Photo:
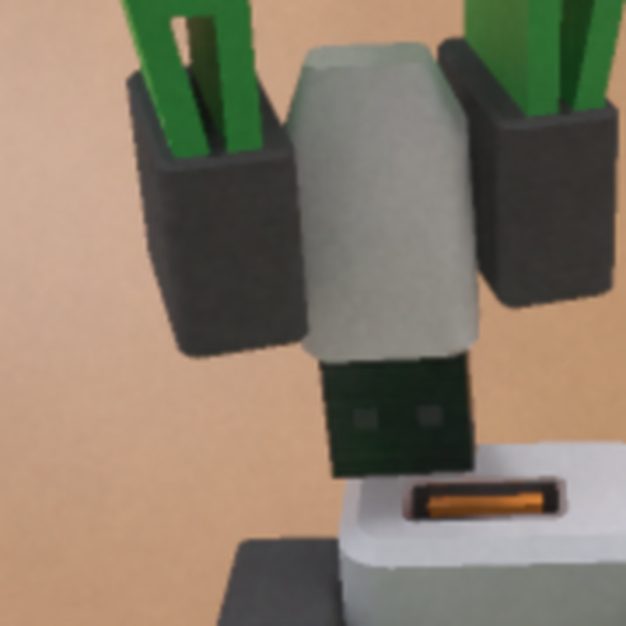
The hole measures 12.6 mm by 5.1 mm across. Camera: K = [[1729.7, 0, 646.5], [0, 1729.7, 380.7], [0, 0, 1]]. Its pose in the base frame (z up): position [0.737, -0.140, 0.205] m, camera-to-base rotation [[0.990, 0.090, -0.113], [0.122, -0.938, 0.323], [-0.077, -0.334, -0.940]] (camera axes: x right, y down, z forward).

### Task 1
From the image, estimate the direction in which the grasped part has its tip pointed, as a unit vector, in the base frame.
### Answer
[0.05, -0.70, -0.71]
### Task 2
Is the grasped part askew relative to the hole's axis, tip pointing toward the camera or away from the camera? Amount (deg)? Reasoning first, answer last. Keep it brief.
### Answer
Tip at [405, 464]
30 mm back along its center line: [372, 122]
If it were straight, that would be at [385, 132]
The difference has a component of 12.4 px away from the camera
At about 4.93 px/mm, that's 12.4 / 4.93 = 2.5 mm
Its back end leans asin(2.5 / 30) = 5° that way, so its tip points toward the camera
Final answer: Toward, 5°
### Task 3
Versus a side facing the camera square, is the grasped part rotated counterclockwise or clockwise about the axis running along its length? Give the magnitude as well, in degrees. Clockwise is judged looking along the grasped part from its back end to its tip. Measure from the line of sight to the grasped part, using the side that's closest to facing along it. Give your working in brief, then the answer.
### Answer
Across its tip, its midline runs from [333, 468] to [476, 461]
Square to the camera, that would run from [333, 472] to [476, 457]
So it's rolled about 6° clockwise
Final answer: Clockwise, 6°
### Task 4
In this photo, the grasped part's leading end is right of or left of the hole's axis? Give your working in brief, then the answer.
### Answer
Tip at [405, 464], hole at [485, 499]
Gap along the axis ≈ 3.0 mm
Pushed straight in, it lands at [407, 494]
Its miss has a component of 77.9 px left
Scale that way ≈ 11.8 px/mm
Offset = 77.9 / 11.8 = 6.6 mm
Final answer: Left
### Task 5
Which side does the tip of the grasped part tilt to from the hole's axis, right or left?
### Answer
Right
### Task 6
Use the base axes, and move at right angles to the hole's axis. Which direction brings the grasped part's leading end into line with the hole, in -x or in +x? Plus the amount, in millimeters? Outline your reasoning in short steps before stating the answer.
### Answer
Move right ≈ 6.6 mm, along [0.96, 0.20, -0.17]
Move away from the camera ≈ -1.3 mm, along [-0.27, 0.73, -0.63]
x: 6.6 × 0.96 + -1.3 × -0.27 = 6.7 mm
Final answer: +x, 6.7 mm
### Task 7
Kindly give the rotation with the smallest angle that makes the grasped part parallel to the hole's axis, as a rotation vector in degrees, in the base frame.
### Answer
[4, 2, -2]
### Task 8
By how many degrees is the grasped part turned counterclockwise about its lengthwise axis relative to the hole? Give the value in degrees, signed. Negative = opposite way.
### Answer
0
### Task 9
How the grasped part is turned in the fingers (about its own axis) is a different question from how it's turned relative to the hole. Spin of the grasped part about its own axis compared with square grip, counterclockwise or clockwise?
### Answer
Clockwise
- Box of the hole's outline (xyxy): [409, 480, 559, 517]
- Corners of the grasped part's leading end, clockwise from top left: [336, 455], [477, 448], [475, 473], [331, 481]
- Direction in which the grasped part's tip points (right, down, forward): [0.02, 0.90, 0.43]
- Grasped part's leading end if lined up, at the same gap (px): [484, 469]
